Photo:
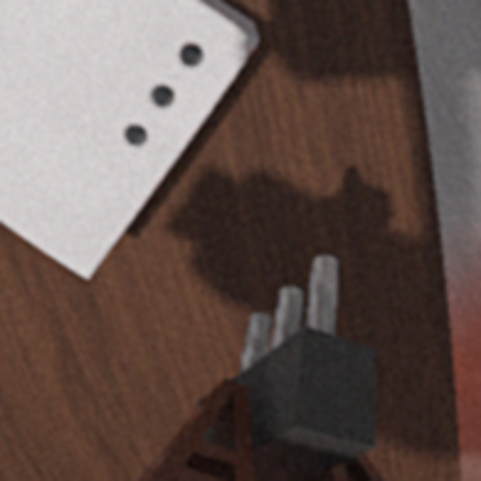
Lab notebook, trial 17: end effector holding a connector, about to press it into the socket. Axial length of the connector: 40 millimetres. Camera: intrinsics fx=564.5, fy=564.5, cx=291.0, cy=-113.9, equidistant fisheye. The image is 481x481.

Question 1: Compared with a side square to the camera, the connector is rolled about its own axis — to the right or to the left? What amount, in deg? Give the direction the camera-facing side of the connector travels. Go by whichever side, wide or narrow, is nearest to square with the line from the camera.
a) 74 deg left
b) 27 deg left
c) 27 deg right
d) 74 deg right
c
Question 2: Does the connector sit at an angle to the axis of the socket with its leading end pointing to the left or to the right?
right
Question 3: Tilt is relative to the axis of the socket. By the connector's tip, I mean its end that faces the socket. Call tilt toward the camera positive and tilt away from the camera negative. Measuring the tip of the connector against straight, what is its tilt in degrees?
+18°
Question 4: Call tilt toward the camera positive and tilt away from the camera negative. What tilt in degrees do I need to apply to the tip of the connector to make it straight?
-18°
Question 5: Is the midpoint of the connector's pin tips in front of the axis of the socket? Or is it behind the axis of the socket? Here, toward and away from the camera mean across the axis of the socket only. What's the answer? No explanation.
behind
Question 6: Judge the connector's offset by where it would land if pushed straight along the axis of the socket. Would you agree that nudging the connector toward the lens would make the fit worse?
No
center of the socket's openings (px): (162, 97)
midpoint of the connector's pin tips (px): (291, 293)
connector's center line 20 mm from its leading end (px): (280, 374)
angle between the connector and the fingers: 14 deg
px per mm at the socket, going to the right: 4.3
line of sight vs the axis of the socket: 16 deg
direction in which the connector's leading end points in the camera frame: [0.10, -0.17, 0.98]
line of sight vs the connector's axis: 52 deg
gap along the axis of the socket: 29 mm
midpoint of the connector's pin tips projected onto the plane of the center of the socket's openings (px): (279, 230)
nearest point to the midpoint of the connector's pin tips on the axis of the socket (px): (144, 135)
